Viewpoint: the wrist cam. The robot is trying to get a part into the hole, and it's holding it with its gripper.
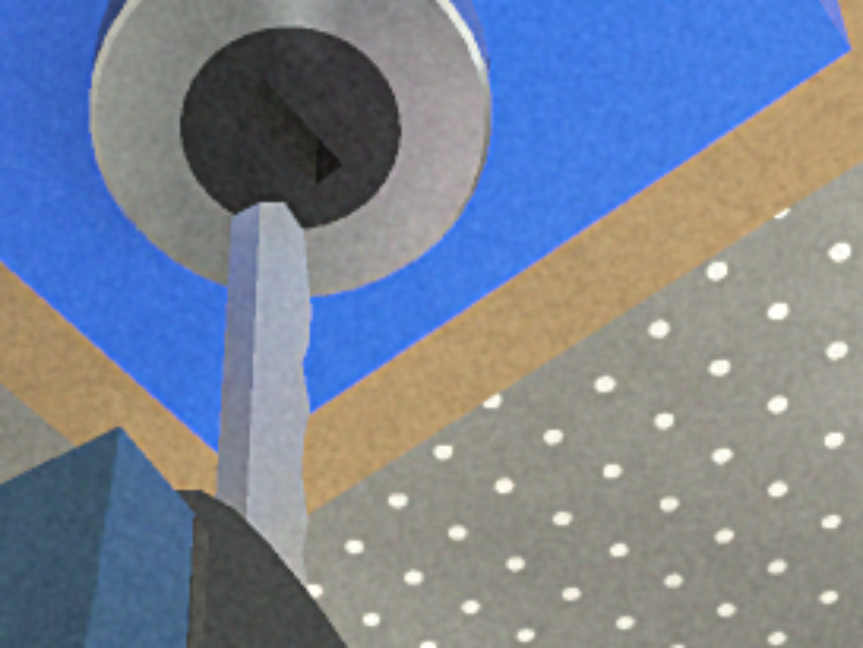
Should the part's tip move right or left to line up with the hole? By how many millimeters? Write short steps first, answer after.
Tip at (280, 224), hole at (290, 132)
Gap along the axis ≈ 8.4 mm
Pushed straight in, it lands at (282, 137)
Its miss has a component of 7.7 px left
Scale that way ≈ 17.25 px/mm
Offset = 7.7 / 17.25 = 0.4 mm
Answer: right, 0.4 mm
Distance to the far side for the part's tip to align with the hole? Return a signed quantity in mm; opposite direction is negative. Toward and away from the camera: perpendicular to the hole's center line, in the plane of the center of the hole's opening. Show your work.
Tip at (280, 224), hole at (290, 132)
Gap along the axis ≈ 8.4 mm
Pushed straight in, it lands at (282, 137)
Its miss has a component of 5.6 px to the far side
Scale that way ≈ 15.8 px/mm
Offset = 5.6 / 15.8 = 0.4 mm
Answer: -0.4
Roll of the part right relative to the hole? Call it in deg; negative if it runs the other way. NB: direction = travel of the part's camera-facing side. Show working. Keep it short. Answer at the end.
Across its tip, its midline runs from (266, 231) to (294, 217)
Matched to the hole, that would run from (268, 233) to (292, 215)
So it's rolled about 10° right
Answer: 10
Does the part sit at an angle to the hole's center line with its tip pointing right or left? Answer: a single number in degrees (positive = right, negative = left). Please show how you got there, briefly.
Tip at (280, 224)
30 mm back along its center line: (267, 609)
If it were straight, that would be at (268, 610)
The difference has a component of 1.1 px left
At about 21.49 px/mm, that's 1.1 / 21.49 = 0.1 mm
Its tail end leans asin(0.1 / 30) = 0° that way
Answer: 0
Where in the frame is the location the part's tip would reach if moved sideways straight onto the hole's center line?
(288, 219)
